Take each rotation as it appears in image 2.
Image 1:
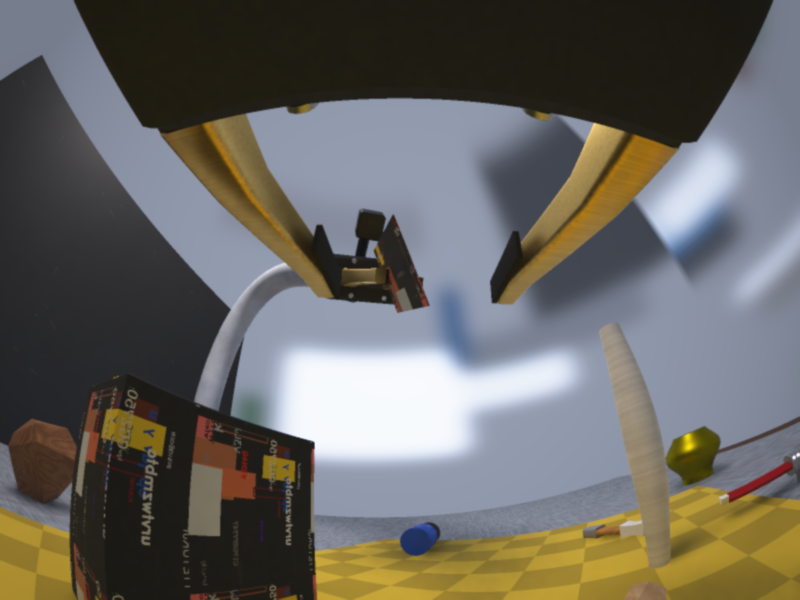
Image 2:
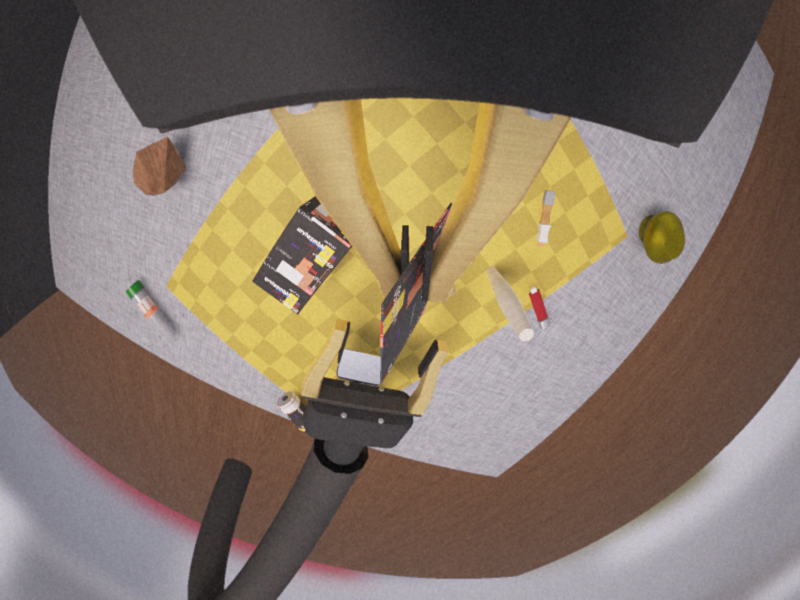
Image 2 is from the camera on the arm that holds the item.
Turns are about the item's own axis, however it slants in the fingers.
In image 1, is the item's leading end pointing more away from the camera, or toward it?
Toward
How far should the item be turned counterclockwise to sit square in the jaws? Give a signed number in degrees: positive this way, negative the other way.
25
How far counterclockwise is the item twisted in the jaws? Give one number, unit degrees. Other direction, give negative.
-25
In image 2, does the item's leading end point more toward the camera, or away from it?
Away
